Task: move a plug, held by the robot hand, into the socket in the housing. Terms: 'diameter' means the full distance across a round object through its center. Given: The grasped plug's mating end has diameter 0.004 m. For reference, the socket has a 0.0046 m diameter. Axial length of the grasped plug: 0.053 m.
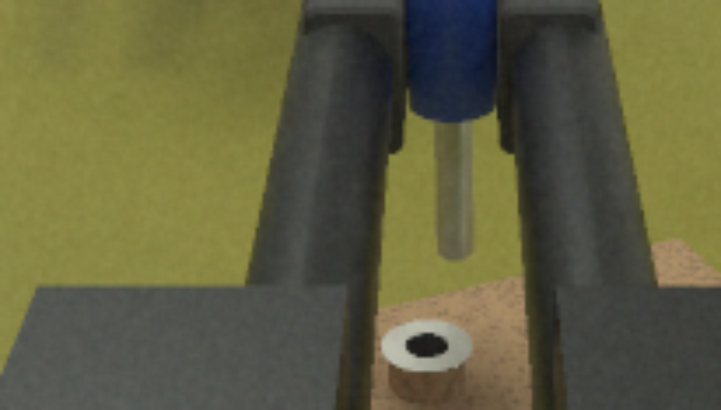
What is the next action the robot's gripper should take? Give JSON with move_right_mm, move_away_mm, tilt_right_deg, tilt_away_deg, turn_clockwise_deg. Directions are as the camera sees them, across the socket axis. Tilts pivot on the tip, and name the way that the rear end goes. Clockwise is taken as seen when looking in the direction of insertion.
{"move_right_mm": -3.1, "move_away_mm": -6.5, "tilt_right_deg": 1, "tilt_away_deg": -1, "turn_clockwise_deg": 0}
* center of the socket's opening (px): (426, 345)
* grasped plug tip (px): (455, 255)
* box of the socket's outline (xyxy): [405, 333, 448, 358]
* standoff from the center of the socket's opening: 7.2 mm
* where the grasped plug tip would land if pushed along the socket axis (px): (455, 312)
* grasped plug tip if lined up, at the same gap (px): (426, 287)
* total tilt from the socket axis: 2°
